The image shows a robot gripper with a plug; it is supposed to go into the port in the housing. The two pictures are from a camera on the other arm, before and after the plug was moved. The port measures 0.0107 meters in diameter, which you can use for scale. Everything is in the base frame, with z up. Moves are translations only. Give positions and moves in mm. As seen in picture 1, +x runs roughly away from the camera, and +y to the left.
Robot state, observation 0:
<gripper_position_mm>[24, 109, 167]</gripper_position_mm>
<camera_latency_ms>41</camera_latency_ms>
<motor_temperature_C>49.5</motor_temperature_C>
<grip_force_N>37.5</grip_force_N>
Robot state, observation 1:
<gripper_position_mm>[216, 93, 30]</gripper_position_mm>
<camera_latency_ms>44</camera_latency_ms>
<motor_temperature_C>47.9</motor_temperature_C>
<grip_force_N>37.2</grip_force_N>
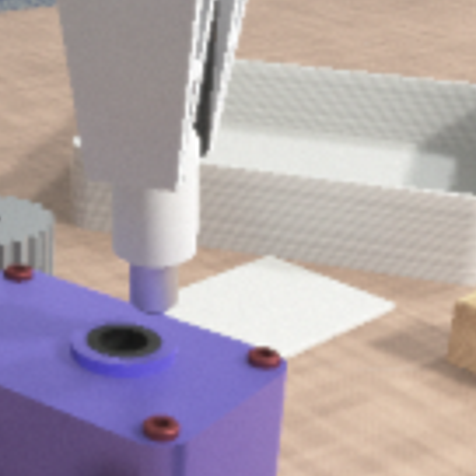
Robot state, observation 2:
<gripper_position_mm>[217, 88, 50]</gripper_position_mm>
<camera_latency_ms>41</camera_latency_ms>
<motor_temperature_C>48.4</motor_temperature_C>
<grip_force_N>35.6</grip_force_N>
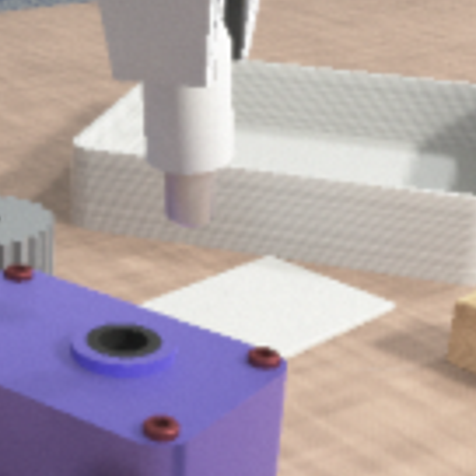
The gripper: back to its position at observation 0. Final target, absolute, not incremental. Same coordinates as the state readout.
[24, 109, 167]
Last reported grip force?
35.6 N
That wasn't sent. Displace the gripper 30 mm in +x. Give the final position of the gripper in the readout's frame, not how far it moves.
[247, 88, 50]
